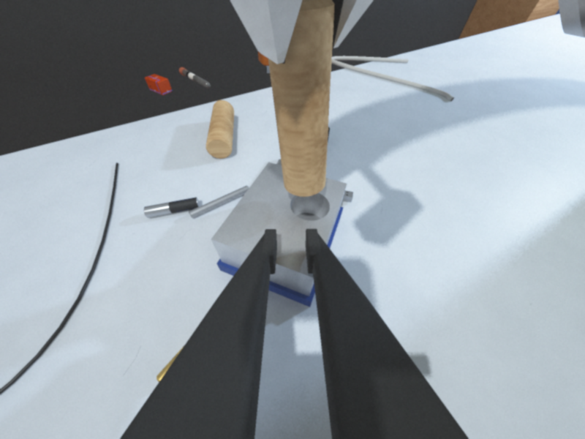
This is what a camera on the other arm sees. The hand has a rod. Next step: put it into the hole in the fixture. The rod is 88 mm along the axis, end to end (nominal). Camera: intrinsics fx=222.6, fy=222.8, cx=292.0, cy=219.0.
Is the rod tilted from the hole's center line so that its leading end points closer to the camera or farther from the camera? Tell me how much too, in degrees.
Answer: Closer, 3°
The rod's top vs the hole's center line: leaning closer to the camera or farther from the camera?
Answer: Farther
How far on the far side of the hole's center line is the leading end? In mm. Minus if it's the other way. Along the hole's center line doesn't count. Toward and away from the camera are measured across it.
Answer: 4.1
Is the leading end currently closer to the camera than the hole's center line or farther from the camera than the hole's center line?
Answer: Farther
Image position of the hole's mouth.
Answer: (310, 205)
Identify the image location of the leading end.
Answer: (304, 184)
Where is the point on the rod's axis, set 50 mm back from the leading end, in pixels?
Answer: (301, 106)
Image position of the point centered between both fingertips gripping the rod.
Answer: (299, 50)
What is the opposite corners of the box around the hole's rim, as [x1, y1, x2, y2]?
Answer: [290, 191, 329, 220]
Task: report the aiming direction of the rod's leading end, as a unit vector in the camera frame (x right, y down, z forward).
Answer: [0.07, 0.67, 0.74]
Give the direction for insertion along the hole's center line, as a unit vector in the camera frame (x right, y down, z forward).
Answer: [-0.02, 0.62, 0.79]
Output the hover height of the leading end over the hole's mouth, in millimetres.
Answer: 14.9 mm
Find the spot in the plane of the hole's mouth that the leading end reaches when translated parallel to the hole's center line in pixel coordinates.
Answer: (303, 200)
